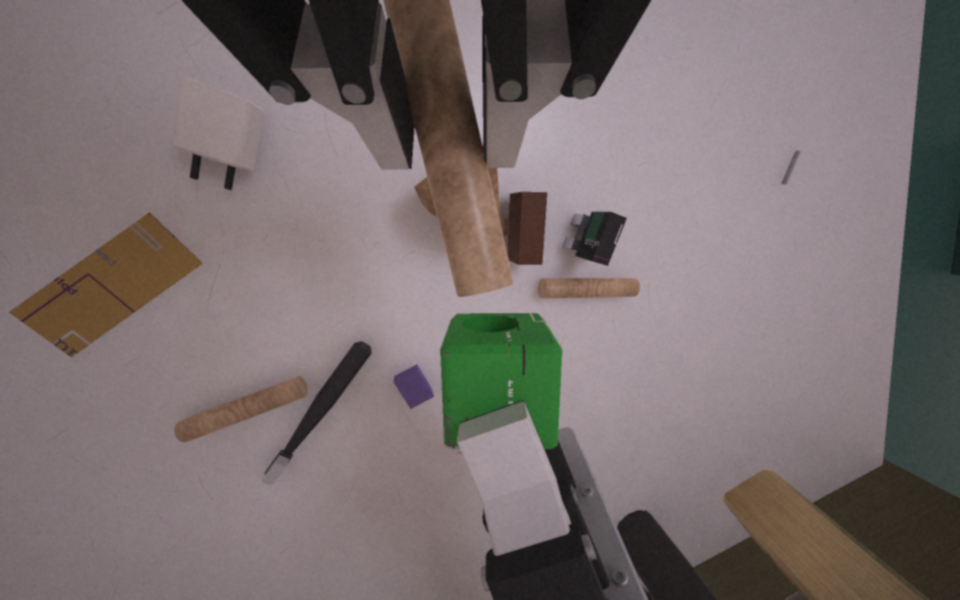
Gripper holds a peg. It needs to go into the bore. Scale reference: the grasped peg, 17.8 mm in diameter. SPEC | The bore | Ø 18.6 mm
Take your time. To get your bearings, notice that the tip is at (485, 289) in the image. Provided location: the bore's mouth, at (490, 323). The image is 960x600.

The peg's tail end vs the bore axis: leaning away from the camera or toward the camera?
Away

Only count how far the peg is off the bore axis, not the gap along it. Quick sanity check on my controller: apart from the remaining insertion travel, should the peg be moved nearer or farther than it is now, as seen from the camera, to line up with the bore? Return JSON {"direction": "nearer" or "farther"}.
{"direction": "farther"}

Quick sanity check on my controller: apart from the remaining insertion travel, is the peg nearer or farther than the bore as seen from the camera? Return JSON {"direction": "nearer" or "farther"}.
{"direction": "nearer"}

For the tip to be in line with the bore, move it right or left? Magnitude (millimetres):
1.5 mm right

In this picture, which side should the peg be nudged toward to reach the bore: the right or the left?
It should be nudged toward the right.

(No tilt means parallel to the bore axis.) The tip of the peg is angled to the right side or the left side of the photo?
It is angled to the right side.

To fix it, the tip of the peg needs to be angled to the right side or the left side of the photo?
It needs to be angled to the left side.

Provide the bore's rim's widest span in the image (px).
57

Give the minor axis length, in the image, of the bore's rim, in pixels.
17

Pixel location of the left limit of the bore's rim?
(462, 323)

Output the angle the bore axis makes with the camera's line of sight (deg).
73

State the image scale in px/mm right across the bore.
3.1

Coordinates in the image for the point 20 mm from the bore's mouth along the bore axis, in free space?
(490, 261)

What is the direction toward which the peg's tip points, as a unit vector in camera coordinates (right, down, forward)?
[0.23, 0.96, 0.13]

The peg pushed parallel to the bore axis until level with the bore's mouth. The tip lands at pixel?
(485, 326)
